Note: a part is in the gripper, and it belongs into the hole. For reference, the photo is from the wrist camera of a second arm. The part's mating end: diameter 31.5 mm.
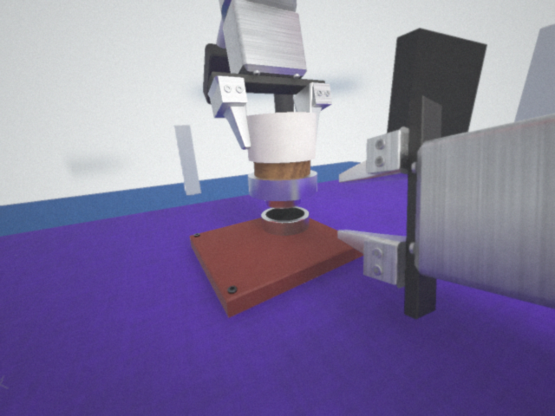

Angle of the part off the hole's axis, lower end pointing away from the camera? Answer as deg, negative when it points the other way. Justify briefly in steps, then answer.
If it were straight, the part would be seen about 72° from end-on
It's seen about 73° from end-on
Its rear end leans 73 - 72 = 1° further from the camera, so its lower end points nearer to the camera
Answer: -1
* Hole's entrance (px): (285, 213)
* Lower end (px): (283, 203)
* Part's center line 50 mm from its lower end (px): (281, 144)
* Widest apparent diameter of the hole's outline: 39 px
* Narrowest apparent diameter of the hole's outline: 14 px
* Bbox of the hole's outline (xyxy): [265, 207, 304, 220]
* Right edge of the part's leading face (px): (300, 202)
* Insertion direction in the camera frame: [0.05, 0.95, 0.32]
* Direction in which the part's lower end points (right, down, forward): [0.04, 0.95, 0.32]
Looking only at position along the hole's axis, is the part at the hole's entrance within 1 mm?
No
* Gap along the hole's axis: 9.3 mm
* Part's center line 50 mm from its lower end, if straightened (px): (280, 144)
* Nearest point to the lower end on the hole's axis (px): (284, 203)
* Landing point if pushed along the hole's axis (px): (283, 213)
